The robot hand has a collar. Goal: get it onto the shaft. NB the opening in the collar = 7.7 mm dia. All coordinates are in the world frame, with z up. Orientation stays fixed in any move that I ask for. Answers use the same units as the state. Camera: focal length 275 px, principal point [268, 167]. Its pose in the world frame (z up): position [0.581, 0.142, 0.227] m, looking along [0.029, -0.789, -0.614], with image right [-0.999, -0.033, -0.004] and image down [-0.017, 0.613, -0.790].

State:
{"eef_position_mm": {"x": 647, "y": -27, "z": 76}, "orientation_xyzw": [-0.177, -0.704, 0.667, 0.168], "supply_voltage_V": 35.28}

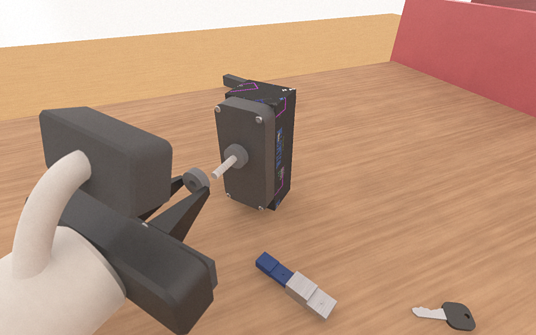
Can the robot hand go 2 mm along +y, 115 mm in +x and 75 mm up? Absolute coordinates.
{"x": 762, "y": -25, "z": 151}
